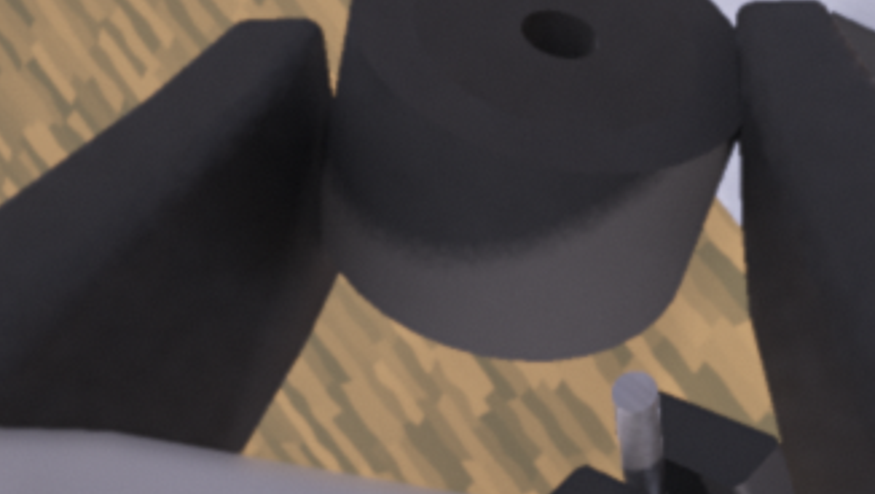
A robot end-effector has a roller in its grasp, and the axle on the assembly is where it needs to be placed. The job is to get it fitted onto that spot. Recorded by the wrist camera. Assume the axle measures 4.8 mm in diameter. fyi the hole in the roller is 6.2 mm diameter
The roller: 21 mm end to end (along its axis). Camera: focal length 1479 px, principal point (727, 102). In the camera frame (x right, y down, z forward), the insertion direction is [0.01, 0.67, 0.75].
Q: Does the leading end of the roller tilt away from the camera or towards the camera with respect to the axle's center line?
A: towards
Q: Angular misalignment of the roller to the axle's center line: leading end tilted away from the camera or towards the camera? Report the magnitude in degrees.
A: towards, 7°
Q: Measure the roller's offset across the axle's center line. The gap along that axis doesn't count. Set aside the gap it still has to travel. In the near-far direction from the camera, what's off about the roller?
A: It's too near the camera.
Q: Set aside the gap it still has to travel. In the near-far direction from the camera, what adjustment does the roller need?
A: Move it farther from the camera.
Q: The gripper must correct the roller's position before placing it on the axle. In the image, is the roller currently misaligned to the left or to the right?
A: To the left
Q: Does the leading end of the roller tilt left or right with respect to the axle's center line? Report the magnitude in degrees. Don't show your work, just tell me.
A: left, 19°
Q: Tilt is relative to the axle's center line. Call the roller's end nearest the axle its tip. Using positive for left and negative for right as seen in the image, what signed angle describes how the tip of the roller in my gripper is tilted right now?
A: 19°
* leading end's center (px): (505, 224)
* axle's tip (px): (634, 391)
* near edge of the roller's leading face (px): (531, 368)
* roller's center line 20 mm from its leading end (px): (556, 44)
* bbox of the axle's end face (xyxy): [611, 371, 657, 411]
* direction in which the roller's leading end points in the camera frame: [-0.29, 0.76, 0.58]
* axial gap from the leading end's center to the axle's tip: 32.2 mm
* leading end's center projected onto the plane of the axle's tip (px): (544, 413)
